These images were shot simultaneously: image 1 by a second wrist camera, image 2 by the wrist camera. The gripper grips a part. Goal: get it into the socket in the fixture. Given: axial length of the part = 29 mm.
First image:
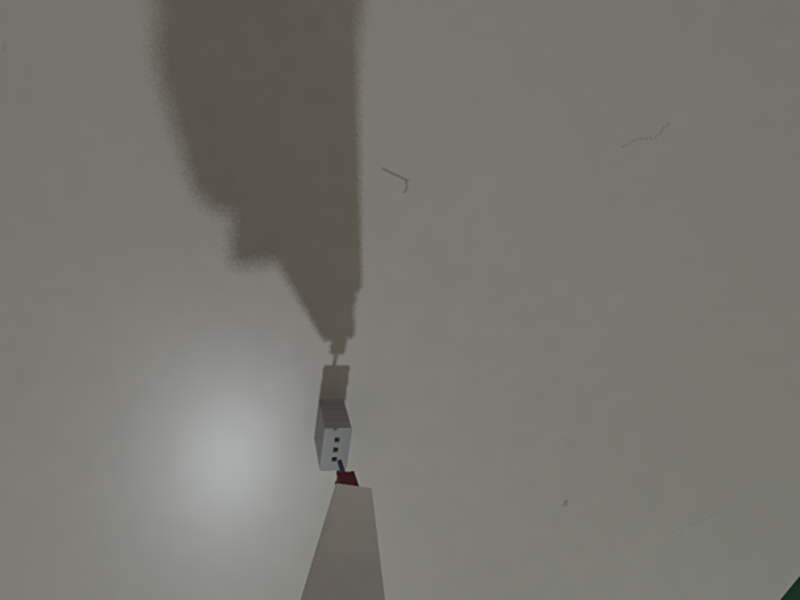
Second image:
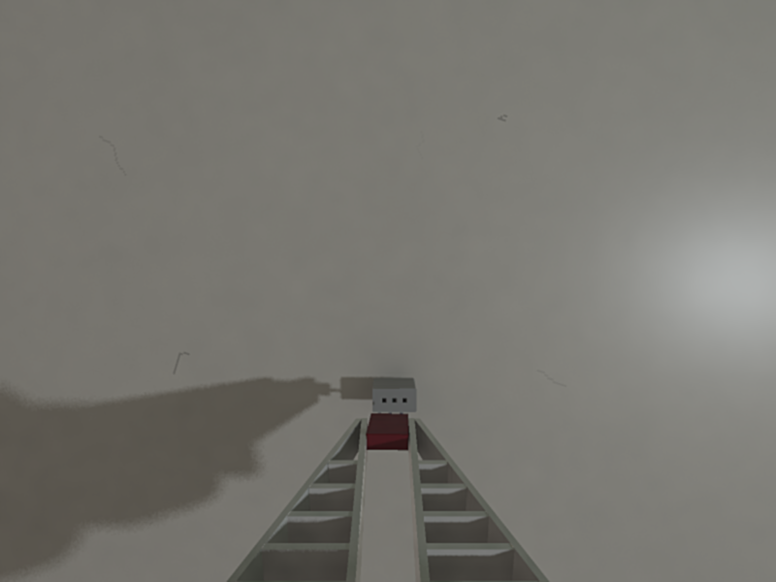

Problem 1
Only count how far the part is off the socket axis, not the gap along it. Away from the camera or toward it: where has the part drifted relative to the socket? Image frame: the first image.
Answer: Toward it

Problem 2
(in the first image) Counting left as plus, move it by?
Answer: -0.7 mm

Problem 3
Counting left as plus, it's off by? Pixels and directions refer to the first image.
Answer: 0.7 mm
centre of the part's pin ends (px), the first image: (338, 471)
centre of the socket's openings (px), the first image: (335, 449)
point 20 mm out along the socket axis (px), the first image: (345, 495)
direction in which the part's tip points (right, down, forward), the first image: [-0.28, -0.35, 0.90]
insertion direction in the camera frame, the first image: [-0.24, -0.38, 0.90]
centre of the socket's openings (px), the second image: (394, 400)
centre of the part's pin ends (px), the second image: (390, 414)
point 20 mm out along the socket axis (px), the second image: (395, 418)
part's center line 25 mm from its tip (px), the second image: (387, 437)
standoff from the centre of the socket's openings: 12.1 mm
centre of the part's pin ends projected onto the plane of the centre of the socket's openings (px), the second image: (390, 403)
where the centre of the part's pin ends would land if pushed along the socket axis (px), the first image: (332, 445)

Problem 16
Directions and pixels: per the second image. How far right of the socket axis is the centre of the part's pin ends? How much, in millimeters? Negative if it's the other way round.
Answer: -1.5

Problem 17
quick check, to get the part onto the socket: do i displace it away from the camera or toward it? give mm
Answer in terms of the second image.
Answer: toward the camera, 1.1 mm

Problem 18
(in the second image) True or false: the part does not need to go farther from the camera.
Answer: True
